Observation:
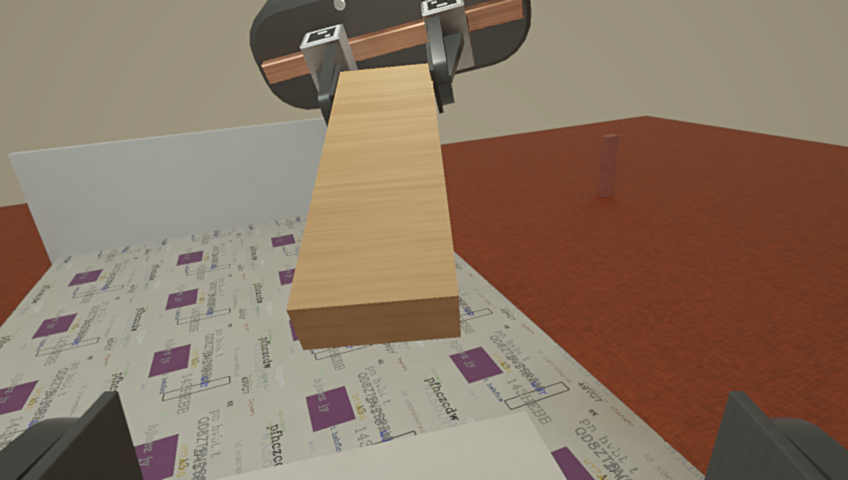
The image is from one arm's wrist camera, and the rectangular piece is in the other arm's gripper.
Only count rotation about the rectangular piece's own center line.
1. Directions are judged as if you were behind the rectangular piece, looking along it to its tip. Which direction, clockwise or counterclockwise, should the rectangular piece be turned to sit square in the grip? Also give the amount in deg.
9 degrees clockwise
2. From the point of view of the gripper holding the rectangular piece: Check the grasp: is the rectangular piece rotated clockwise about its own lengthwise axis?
No
